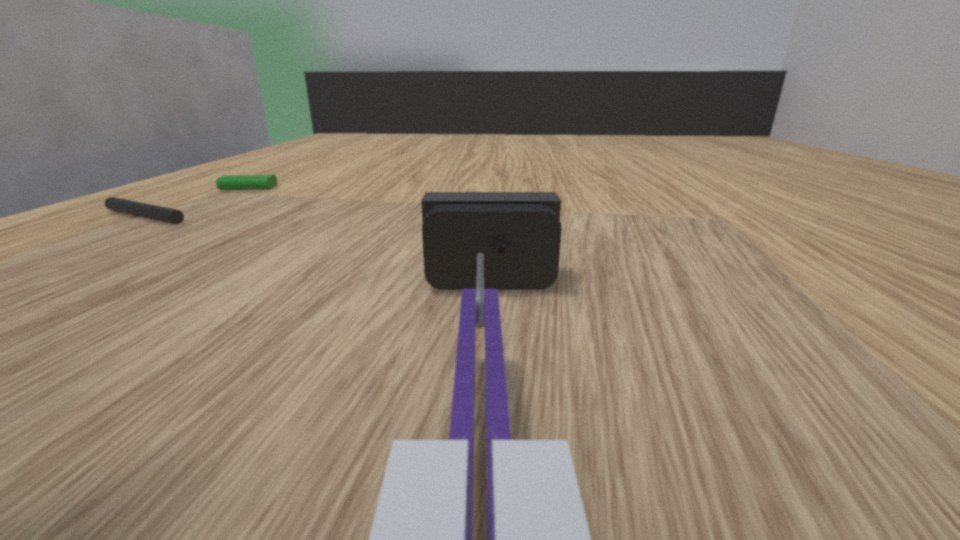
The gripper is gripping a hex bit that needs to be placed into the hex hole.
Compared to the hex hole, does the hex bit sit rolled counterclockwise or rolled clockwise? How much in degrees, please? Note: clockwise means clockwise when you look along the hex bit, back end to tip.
Can't tell exactly from this view: somewhere between 28° clockwise and 8° counterclockwise. I'd look again from closer, or from another side.

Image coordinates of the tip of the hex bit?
(480, 255)

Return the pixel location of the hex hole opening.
(501, 250)

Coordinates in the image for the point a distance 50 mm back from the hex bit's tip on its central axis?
(480, 309)

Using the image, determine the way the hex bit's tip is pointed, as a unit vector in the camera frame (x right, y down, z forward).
[0.00, -0.40, 0.92]

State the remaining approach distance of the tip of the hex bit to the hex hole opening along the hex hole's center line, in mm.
6.3 mm

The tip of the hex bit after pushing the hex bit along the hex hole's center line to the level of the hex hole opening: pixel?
(480, 250)

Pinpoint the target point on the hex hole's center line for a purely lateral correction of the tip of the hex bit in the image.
(501, 255)
